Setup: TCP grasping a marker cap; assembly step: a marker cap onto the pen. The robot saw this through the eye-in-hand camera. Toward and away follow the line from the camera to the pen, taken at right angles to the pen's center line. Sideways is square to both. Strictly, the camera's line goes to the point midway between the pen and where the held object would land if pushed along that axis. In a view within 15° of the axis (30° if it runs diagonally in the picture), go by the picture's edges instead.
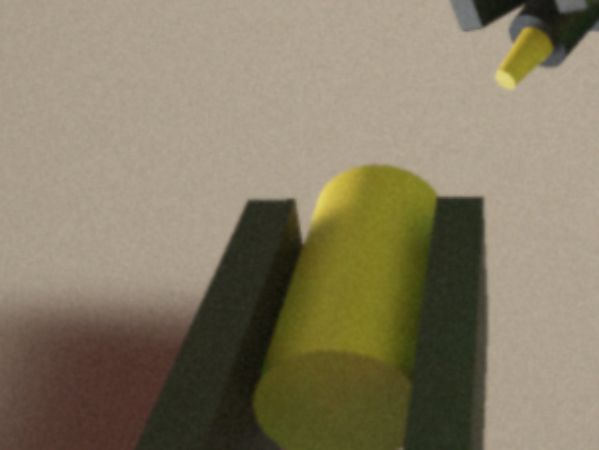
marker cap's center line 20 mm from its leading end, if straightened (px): (281, 333)
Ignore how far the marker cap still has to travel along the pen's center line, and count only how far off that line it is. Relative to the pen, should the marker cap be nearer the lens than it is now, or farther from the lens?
Farther
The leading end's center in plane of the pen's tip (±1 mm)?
no
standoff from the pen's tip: 34.5 mm
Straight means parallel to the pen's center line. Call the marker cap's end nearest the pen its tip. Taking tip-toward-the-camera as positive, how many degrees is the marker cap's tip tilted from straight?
-30 degrees
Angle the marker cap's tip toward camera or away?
toward
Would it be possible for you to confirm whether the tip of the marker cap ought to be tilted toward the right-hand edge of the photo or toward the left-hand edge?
It ought to be tilted toward the right-hand edge.
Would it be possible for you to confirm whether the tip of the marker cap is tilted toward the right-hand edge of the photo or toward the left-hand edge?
It is tilted toward the left-hand edge.
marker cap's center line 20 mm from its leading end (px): (356, 329)
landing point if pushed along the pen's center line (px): (509, 63)
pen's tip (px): (505, 80)
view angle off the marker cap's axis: 42 degrees
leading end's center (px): (381, 214)
